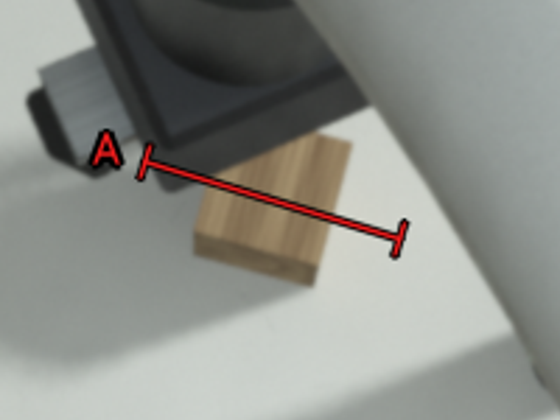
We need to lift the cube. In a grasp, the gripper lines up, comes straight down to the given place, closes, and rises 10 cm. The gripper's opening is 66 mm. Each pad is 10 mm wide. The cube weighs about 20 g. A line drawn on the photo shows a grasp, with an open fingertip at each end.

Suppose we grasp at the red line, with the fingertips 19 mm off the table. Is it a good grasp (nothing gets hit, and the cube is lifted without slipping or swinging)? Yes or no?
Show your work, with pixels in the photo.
Open fingertips: (145, 161) and (399, 238)
Way in: clear.
The fingers overlap it by 13 mm from their tips.
Width at the pads: 31 mm
Once gripped, the pads press on it head-on.
Weight: about 20 g
Center of mass: (271, 199), 1 mm horizontally from the middle of where it's gripped
The pads can hold that.
Answer: Yes
